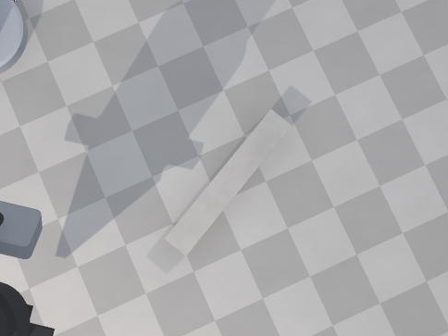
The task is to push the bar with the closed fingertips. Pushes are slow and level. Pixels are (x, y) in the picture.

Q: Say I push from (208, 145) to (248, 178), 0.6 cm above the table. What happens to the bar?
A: It slides, and turns clockwise by about 25° (seen from above).
